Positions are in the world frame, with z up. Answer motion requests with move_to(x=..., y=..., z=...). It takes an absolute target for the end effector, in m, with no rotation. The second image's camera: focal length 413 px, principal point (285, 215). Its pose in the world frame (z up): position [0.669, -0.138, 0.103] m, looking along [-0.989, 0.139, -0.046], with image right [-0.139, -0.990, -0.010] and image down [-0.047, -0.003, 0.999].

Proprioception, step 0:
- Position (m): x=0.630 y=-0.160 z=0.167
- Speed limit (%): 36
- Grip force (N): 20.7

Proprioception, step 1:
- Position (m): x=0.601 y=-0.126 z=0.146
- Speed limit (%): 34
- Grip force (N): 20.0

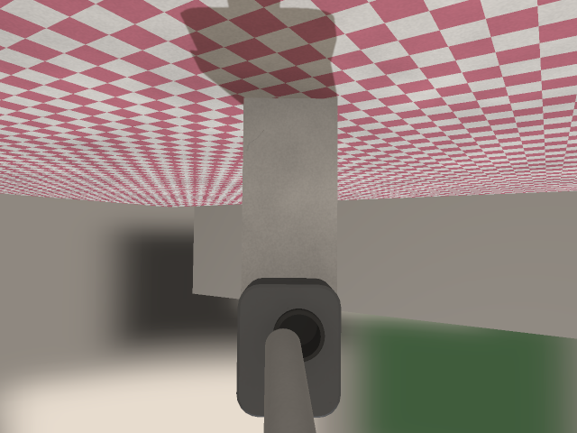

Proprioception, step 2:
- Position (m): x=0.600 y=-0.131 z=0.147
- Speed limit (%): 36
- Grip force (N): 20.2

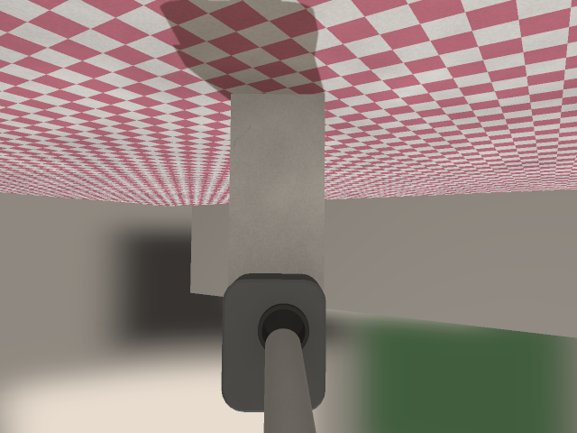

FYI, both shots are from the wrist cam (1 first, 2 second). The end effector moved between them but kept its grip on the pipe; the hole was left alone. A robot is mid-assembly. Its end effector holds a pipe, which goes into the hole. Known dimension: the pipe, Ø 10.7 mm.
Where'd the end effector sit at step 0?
x=0.630 y=-0.160 z=0.167
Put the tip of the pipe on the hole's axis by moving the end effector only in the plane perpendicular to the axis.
move_to(x=0.600, y=-0.131, z=0.143)
